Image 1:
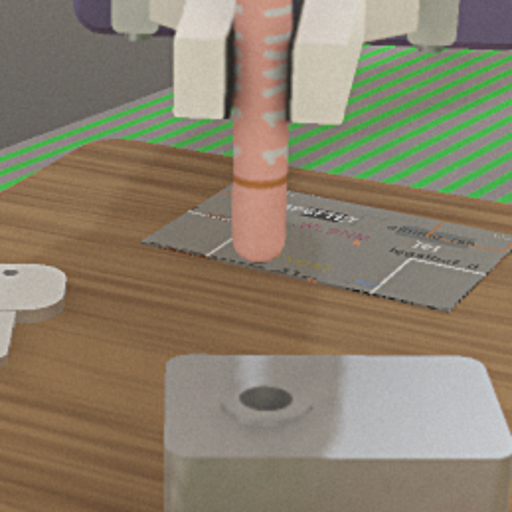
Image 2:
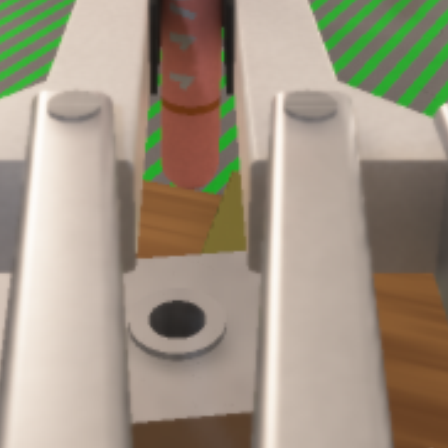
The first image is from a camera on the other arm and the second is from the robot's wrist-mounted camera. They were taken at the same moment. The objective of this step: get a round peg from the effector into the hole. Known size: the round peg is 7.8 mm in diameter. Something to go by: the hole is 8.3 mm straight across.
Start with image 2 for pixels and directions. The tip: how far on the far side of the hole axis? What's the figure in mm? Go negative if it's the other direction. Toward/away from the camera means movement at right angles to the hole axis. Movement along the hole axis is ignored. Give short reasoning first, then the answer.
Image 2: tip at [189, 184], hole at [177, 319]
Image 1: tip at [258, 261], hole at [265, 398]
Let g be the gap along the axis, d the offset away from image 2's camera, and s the offset to the right in image 2
s ≈ 1.8 mm
In image 2 it looks 17.5 mm out along the axis: 0.77 g + 0.64 d = 17.5
In image 1 it looks 20.3 mm out along the axis: 0.89 g - 0.46 d + 0.02 s = 20.3
Solving: g = 22.8 mm, d = 0.0 mm
Answer: 0.0
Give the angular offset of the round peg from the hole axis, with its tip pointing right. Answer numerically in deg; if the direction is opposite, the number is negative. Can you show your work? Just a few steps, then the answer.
Tip at [189, 184]
20 mm back along its center line: [191, 51]
If it were straight, that would be at [189, 51]
The difference has a component of 1.6 px right
At about 7.75 px/mm, that's 1.6 / 7.75 = 0.2 mm
Its tail end leans asin(0.2 / 20) = 1° that way, so its tip points left
Answer: -1
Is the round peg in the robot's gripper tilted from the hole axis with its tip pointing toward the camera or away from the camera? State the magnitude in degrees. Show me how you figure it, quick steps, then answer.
If it were straight, the round peg would be seen about 57° from end-on
It's seen about 58° from end-on
Its tail end leans 58 - 57 = 1° away from the camera, so its tip points toward the camera
Answer: toward, 1°
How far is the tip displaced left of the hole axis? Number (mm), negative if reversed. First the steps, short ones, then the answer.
Tip at [189, 184], hole at [177, 319]
Gap along the axis ≈ 22.8 mm
Pushed straight in, it lands at [189, 319]
Its miss has a component of 12.6 px right
Scale that way ≈ 6.94 px/mm
Offset = 12.6 / 6.94 = 1.8 mm
Answer: -1.8
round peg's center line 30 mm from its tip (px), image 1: [262, 62]
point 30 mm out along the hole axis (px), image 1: [272, 215]
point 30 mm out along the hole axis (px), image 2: [176, 138]
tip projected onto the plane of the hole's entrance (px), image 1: [254, 397]
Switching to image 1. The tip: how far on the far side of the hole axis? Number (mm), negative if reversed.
0.1
